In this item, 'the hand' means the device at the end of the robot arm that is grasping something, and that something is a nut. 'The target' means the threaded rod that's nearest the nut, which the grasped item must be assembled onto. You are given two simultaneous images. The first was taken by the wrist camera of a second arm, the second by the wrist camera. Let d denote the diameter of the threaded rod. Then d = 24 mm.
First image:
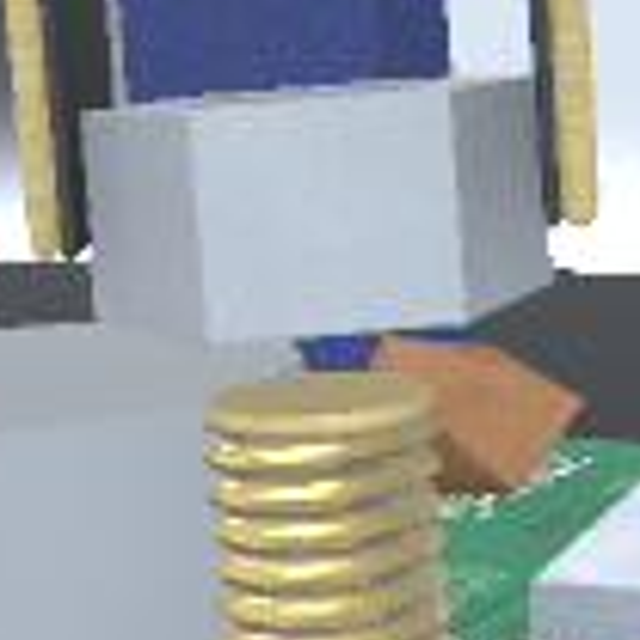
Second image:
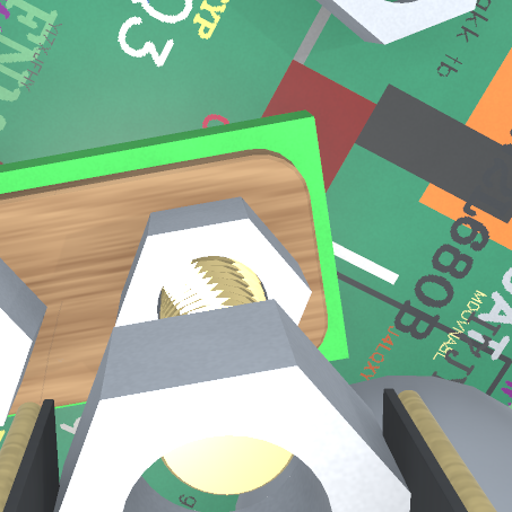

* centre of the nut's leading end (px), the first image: (324, 302)
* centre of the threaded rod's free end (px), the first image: (316, 392)
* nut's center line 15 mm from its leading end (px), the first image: (312, 149)
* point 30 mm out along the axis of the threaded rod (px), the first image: (293, 96)
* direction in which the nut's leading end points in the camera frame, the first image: [0.08, 0.99, 0.08]
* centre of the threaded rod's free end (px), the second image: (227, 432)
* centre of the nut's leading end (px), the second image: (217, 436)
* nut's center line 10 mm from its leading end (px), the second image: (221, 478)
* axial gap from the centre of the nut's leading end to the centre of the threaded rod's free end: 10 mm
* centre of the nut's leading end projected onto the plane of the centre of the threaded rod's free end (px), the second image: (214, 401)
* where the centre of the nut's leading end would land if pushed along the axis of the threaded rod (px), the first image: (332, 403)

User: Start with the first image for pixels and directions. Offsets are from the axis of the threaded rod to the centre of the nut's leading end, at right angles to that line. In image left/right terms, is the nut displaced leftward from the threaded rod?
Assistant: No

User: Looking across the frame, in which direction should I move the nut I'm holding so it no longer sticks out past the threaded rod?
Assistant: To the left.

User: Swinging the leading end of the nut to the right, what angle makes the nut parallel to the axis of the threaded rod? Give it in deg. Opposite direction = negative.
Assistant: 0

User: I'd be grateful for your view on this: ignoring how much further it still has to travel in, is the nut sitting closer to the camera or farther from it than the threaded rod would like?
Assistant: closer

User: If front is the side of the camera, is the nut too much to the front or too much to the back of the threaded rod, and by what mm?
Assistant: Too much to the front, 6 mm.
